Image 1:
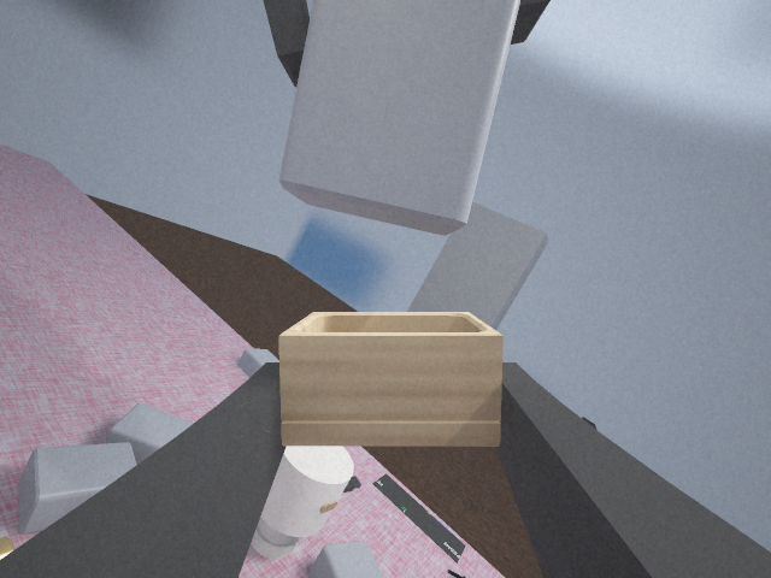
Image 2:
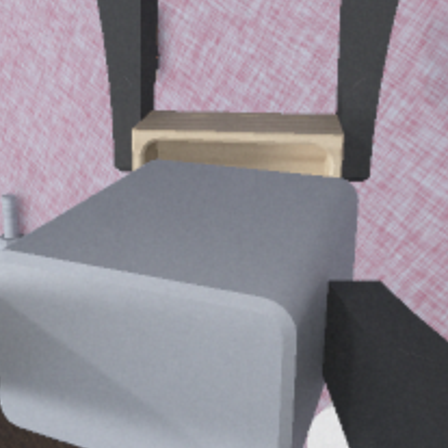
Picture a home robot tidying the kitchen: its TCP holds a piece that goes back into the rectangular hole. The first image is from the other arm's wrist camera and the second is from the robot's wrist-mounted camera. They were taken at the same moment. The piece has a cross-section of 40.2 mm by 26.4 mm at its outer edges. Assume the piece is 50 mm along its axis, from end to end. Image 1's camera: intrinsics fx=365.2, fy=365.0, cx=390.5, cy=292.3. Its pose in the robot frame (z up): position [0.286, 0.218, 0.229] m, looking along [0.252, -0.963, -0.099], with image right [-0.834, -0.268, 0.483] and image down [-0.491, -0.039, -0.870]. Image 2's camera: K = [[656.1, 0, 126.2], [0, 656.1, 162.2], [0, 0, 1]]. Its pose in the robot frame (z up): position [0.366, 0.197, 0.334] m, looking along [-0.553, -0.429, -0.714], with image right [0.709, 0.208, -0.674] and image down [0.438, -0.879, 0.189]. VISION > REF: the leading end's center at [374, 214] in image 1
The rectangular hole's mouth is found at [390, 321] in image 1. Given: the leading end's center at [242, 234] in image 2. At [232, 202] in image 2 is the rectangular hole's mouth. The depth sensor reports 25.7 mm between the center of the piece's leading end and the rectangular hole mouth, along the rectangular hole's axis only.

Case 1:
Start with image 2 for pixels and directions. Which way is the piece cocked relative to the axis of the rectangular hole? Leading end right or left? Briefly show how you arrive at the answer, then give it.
Leading end at [242, 234]
50 mm back along its center line: [122, 376]
If it were straight, that would be at [213, 391]
The difference has a component of 92.6 px left
At about 8.6 px/mm, that's 92.6 / 8.6 = 10.8 mm
Its tail end leans asin(10.8 / 50) = 12° that way, so its leading end points right
=> Right

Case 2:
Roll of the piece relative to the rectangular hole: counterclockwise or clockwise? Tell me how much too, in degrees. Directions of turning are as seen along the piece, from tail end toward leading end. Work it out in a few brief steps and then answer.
Across its leading end, its midline runs from [150, 221] to [348, 249]
Matched to the rectangular hole, that would run from [150, 221] to [348, 249]
So it's rolled about 0°
=> 0 degrees

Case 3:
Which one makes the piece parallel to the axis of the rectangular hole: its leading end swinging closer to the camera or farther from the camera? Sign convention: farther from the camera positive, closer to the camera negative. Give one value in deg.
3

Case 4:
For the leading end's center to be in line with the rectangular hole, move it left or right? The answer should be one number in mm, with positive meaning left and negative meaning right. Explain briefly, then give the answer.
Leading end at [242, 234], rectangular hole at [232, 202]
Gap along the axis ≈ 25.7 mm
Pushed straight in, it lands at [250, 192]
Its miss has a component of 15.5 px right
Scale that way ≈ 4.54 px/mm
Offset = 15.5 / 4.54 = 3.4 mm
=> 3.4

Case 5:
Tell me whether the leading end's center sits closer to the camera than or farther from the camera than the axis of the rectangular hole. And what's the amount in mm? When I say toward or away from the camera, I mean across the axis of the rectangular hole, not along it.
Closer, 3.1 mm
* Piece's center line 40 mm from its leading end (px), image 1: [412, 39]
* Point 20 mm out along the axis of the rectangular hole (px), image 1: [390, 239]
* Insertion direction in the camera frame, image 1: [0.00, 1.00, 0.09]
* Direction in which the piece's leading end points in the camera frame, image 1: [-0.22, 0.97, 0.09]
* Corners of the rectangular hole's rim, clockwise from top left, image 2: [142, 140], [331, 146], [324, 265], [144, 252]
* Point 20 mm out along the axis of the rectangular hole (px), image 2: [224, 234]
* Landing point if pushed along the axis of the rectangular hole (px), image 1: [374, 322]

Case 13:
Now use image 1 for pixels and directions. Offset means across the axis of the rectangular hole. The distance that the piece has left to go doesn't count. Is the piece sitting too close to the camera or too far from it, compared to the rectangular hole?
Too close

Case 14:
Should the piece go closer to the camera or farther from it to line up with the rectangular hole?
Farther

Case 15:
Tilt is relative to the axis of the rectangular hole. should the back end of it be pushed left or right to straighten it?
left
